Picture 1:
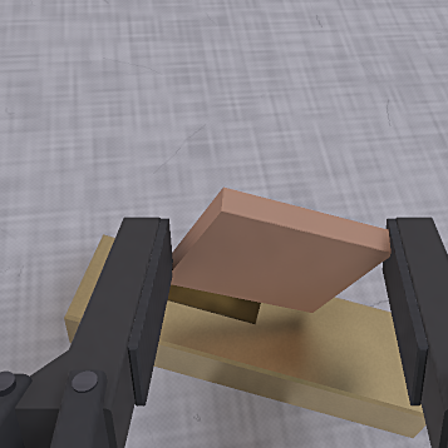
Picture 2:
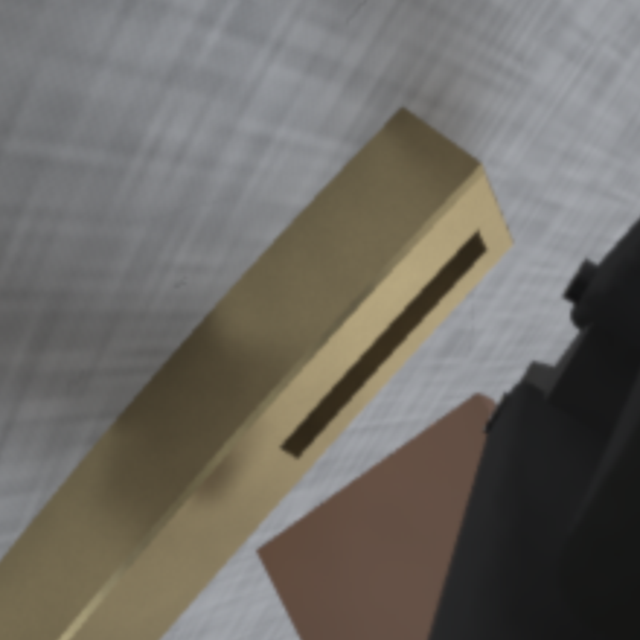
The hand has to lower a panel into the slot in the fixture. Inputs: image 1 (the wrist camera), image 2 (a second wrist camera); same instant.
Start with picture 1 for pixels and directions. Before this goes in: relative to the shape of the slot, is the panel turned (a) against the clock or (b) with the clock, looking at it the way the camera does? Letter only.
a

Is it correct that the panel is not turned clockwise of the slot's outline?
Yes

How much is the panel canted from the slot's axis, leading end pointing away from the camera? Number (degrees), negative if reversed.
3

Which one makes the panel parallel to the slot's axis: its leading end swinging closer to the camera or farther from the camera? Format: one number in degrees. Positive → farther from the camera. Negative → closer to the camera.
-3

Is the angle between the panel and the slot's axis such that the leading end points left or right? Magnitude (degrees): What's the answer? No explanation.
left, 18°

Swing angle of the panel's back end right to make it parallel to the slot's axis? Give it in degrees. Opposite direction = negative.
-18

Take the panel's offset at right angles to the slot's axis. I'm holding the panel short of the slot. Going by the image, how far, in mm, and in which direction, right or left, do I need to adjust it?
17 mm, left

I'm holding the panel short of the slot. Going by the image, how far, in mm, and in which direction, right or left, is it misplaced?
17 mm, right

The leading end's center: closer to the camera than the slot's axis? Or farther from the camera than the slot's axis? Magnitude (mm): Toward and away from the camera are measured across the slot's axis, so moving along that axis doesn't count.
closer, 4 mm

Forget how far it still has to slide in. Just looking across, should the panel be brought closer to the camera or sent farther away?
farther away
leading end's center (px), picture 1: (240, 288)
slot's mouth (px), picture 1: (182, 290)
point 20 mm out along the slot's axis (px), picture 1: (184, 257)
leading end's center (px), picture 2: (370, 476)
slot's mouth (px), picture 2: (385, 345)
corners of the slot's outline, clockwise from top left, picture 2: (477, 228), (487, 249), (297, 459), (278, 447)
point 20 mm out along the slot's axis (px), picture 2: (473, 421)
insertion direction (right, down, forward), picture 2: [-0.72, -0.63, 0.29]
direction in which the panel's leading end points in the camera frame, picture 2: [-0.48, -0.83, 0.29]
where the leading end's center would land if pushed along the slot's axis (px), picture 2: (312, 421)
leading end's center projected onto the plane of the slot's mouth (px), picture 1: (236, 309)

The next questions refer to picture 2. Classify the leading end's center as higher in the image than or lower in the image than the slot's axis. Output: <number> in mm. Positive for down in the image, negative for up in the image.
17

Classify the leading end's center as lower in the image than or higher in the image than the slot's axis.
lower
